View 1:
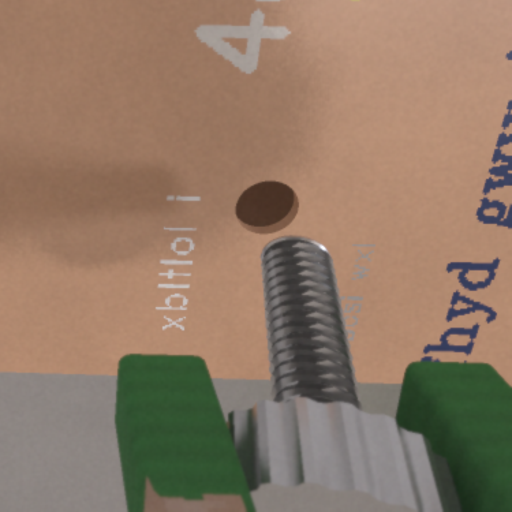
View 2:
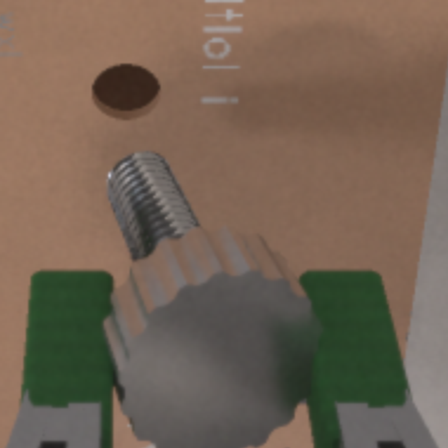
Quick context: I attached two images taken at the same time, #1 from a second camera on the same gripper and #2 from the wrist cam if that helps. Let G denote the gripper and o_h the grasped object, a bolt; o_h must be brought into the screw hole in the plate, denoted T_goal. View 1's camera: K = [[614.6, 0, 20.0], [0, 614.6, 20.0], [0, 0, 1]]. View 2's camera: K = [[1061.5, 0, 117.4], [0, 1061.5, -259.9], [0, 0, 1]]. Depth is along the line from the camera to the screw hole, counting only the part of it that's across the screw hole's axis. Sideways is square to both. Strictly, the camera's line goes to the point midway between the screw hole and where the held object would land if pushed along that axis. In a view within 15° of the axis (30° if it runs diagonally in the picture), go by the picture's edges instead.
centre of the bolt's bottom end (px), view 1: [295, 257]

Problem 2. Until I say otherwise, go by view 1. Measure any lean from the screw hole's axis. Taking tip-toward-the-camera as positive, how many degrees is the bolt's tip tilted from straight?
2.1 degrees

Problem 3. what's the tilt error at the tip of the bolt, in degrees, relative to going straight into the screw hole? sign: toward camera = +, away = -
+2.1°
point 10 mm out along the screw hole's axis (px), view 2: [126, 150]
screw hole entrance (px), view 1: [267, 207]
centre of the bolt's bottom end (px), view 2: [138, 180]
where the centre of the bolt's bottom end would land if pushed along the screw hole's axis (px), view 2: [136, 104]
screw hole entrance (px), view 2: [126, 92]
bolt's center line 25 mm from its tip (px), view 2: [208, 334]
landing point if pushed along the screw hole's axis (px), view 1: [259, 195]

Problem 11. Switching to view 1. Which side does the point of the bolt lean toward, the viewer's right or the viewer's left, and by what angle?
The viewer's right, 17.9°

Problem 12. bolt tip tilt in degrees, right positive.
17.9
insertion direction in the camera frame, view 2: [0.00, -0.37, 0.93]
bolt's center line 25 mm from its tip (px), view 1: [328, 492]
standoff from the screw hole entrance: 13 mm

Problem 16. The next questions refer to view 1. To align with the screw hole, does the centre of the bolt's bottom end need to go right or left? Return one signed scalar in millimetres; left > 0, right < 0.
0

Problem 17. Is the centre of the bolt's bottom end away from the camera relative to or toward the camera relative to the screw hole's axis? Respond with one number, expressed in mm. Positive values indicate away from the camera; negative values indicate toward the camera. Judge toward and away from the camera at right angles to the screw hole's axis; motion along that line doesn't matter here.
-2

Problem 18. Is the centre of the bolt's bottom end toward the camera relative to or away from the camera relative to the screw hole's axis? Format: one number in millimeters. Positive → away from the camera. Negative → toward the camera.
-2
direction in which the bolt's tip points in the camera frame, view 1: [0.26, -0.48, 0.84]

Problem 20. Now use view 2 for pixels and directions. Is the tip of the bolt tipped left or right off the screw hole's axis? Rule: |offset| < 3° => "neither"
left

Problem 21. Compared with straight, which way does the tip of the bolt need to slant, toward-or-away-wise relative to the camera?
Toward the camera
